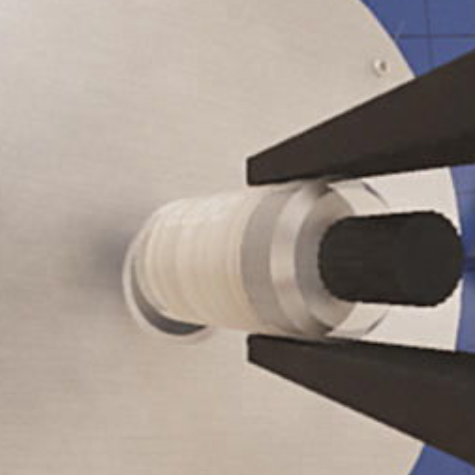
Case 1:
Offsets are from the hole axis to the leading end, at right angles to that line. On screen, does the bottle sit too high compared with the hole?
Yes
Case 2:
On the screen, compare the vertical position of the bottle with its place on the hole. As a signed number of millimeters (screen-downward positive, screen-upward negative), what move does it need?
+3.4 mm
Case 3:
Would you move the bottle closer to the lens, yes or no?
No
